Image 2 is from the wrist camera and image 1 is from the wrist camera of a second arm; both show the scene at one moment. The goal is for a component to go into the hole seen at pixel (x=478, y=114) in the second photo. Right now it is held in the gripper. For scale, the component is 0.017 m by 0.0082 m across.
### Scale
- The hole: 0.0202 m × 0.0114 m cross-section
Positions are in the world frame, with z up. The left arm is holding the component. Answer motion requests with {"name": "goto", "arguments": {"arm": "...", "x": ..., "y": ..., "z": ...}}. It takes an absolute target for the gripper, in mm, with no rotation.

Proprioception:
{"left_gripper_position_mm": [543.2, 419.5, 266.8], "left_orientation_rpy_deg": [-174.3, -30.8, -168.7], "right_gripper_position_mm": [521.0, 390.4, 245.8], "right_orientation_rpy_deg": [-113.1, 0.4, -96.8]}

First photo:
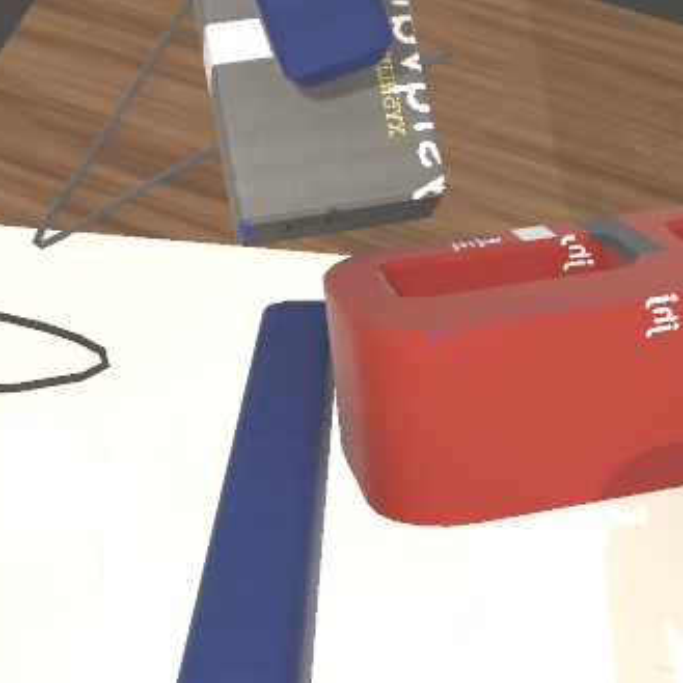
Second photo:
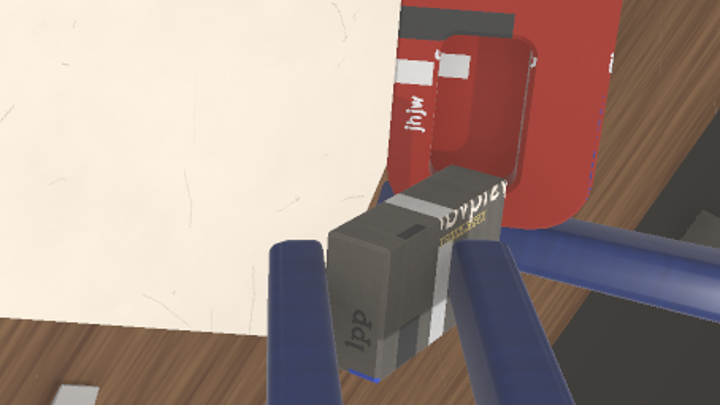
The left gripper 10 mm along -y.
{"name": "goto", "arguments": {"arm": "left", "x": 543.2, "y": 409.5, "z": 266.8}}
